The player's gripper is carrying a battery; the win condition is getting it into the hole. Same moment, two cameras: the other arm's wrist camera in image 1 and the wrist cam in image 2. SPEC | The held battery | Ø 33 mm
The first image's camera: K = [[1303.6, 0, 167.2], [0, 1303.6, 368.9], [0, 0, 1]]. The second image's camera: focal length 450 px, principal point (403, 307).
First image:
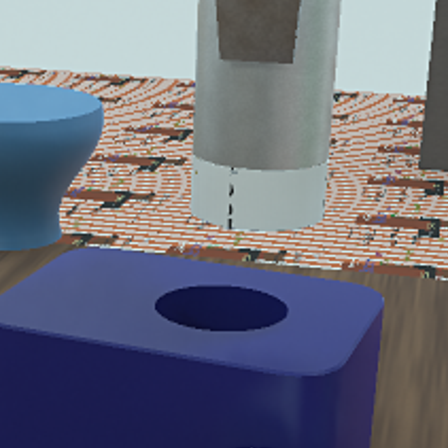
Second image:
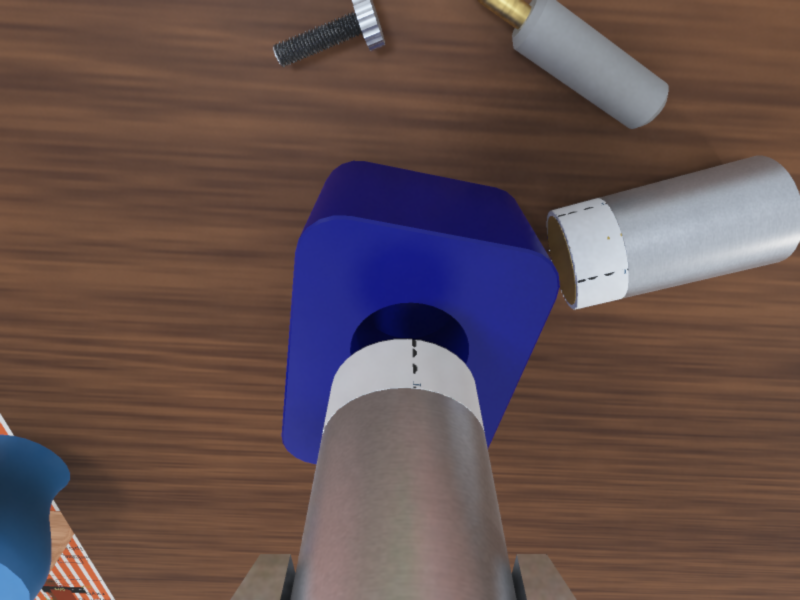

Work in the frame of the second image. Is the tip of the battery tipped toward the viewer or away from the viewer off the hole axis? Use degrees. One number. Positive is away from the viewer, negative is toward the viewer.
0.0
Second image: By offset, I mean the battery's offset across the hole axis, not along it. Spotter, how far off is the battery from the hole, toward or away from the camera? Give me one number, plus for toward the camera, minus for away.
+7.5 mm
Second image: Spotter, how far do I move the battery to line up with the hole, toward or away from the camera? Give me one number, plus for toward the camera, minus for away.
-7.5 mm
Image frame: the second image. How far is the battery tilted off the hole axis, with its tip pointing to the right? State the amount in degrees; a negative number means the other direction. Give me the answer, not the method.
0.0
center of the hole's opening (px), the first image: (221, 307)
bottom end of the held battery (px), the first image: (257, 213)
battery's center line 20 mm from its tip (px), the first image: (261, 132)
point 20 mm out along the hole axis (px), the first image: (225, 231)
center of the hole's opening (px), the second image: (409, 352)
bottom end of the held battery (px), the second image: (403, 395)
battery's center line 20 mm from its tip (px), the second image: (403, 469)
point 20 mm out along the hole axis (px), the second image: (410, 403)
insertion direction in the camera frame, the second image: [0.00, -0.55, 0.84]
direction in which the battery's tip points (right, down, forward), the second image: [0.00, -0.55, 0.84]
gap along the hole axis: 24.8 mm
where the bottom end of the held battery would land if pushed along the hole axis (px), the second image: (403, 331)
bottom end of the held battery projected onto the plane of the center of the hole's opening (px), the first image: (251, 307)
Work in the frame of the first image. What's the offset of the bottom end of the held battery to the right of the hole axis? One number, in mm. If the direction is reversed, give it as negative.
7.6
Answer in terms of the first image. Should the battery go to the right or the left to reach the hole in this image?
The left
